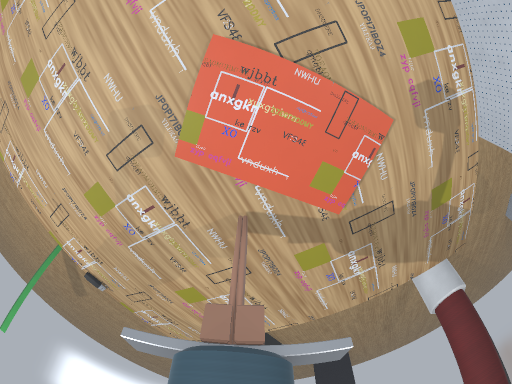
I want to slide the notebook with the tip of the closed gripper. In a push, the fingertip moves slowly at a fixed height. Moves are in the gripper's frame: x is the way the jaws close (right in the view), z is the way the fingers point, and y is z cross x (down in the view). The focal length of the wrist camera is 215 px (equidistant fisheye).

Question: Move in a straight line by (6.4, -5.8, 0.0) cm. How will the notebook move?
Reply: It slides, and turns counterclockwise by about 30° (seen from above).
